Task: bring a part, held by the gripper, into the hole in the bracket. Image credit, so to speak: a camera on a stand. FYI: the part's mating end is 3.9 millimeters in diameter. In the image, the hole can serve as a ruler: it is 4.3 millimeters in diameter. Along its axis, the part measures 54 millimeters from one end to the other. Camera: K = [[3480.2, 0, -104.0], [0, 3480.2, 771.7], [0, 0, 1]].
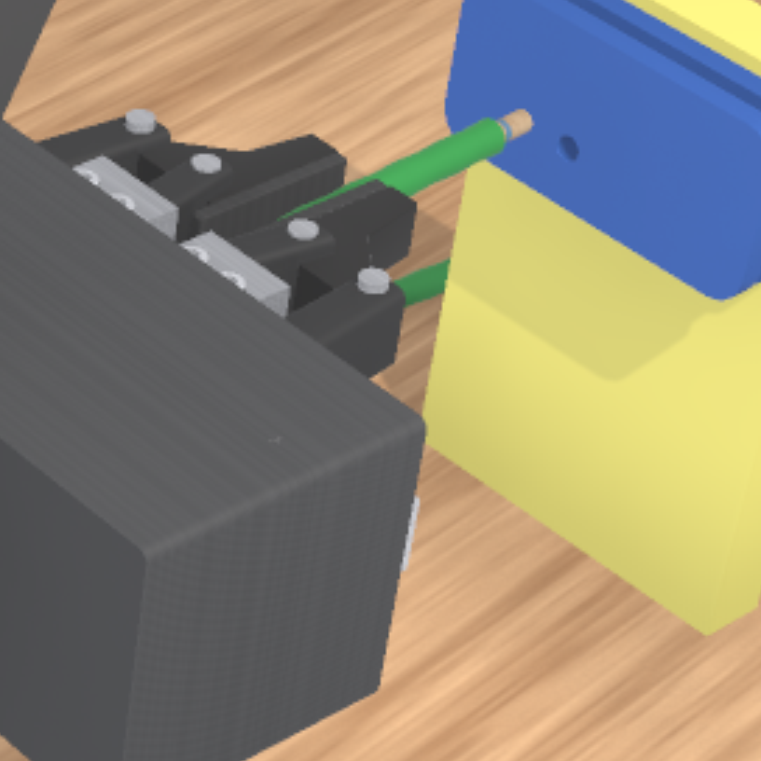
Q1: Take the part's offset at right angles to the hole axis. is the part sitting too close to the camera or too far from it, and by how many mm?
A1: too close to the camera, 3 mm

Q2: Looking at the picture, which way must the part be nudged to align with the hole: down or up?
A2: Down

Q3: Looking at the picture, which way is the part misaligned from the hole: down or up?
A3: Up
